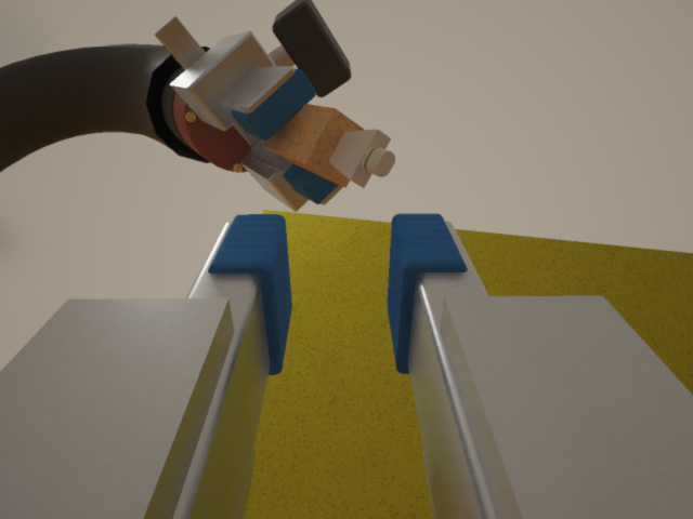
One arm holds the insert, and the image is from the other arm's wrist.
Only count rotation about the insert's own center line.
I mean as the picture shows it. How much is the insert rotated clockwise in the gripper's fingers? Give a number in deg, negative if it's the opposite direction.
-20

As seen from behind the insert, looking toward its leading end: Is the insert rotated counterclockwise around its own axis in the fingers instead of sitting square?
no

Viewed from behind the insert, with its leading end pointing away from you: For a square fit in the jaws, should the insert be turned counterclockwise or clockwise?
counterclockwise
